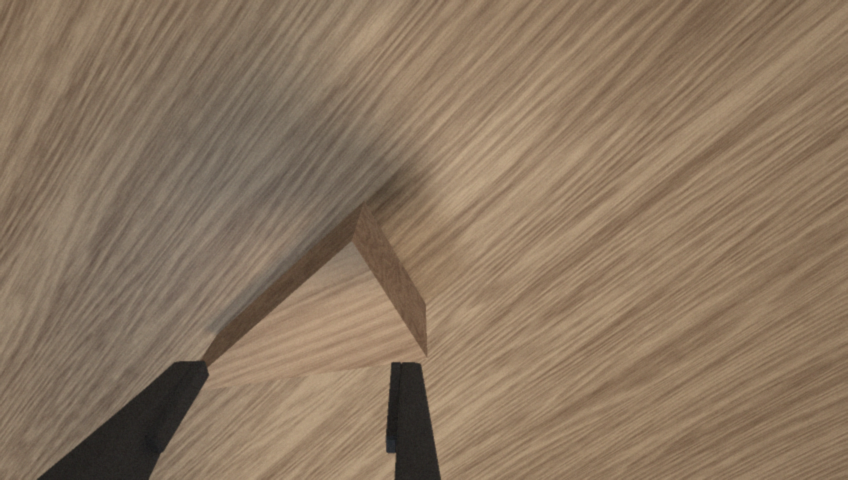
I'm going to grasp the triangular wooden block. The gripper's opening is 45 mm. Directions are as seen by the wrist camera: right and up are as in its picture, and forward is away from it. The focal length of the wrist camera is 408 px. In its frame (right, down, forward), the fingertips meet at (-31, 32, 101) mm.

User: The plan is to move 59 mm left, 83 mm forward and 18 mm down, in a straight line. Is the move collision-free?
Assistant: No.

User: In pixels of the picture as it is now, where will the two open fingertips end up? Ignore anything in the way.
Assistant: (174, 350) and (275, 350)
